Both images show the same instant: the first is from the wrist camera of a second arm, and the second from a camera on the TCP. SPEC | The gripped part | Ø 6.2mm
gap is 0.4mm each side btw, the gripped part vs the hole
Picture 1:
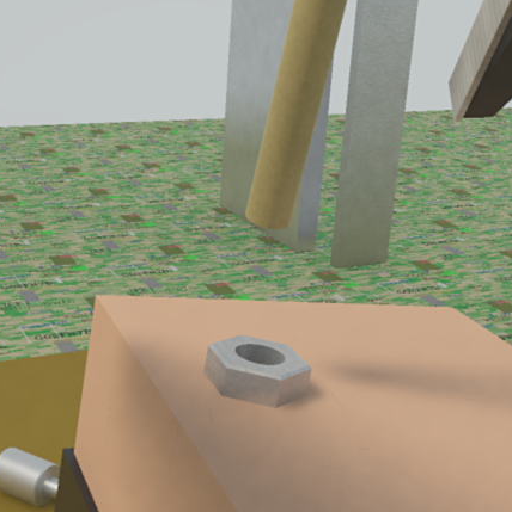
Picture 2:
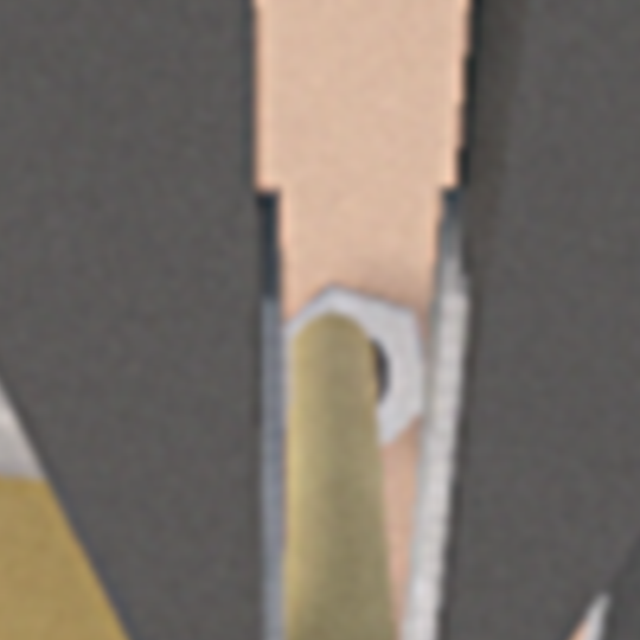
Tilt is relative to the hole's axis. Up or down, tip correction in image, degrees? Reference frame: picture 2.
Down 13°
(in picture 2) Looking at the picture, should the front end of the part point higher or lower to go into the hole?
lower
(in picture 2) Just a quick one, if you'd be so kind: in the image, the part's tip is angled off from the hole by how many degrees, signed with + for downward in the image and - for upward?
-13°
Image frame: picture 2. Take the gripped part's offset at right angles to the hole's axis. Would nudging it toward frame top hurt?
Yes
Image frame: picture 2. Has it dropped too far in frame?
No
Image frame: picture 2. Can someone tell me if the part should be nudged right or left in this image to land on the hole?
It should be nudged right.
